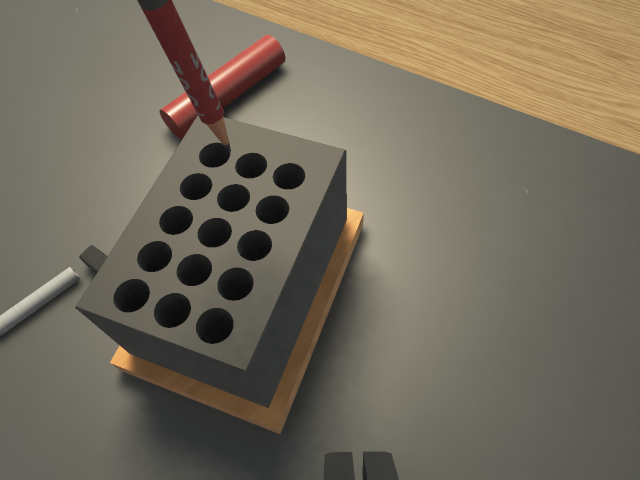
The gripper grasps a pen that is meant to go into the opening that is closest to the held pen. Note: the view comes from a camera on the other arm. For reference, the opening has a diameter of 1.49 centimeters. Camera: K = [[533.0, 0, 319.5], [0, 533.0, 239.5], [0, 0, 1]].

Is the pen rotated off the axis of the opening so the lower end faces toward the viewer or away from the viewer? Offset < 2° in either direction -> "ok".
toward

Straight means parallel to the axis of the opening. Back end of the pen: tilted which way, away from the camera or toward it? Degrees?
Away from the camera, 5°

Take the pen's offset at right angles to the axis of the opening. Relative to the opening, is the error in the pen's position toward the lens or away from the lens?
Toward the lens

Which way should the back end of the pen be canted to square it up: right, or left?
It should be canted right.

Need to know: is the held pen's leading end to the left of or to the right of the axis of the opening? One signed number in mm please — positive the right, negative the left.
4.5

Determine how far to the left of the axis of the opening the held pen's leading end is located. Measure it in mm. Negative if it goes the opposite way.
-4.5
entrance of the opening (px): (233, 197)
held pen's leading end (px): (230, 151)
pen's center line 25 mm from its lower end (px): (206, 103)
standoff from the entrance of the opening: 35.7 mm
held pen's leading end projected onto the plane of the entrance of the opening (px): (245, 202)
